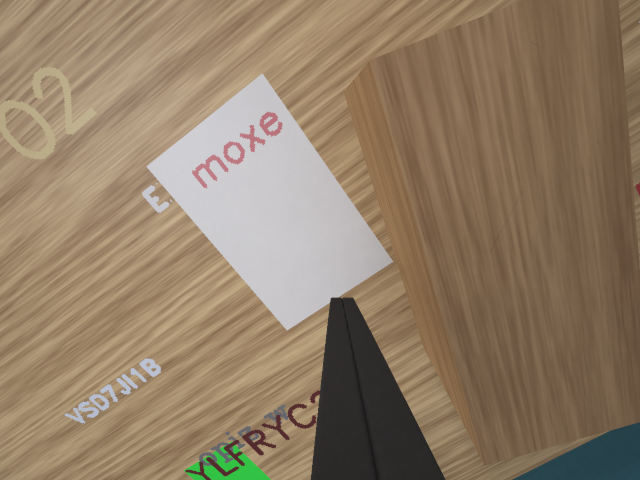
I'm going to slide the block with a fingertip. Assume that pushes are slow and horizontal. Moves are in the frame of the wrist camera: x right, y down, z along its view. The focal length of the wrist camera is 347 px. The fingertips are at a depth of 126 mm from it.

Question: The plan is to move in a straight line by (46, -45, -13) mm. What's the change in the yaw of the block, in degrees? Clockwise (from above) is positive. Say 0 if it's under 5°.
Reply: 26
